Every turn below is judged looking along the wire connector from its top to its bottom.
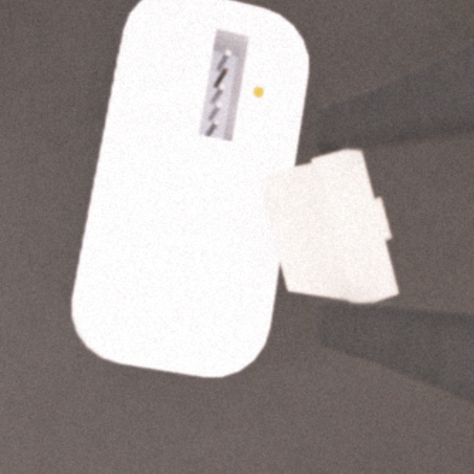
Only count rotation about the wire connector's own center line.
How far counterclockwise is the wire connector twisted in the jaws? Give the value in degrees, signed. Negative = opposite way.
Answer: +16.1

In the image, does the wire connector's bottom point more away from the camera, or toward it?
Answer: away
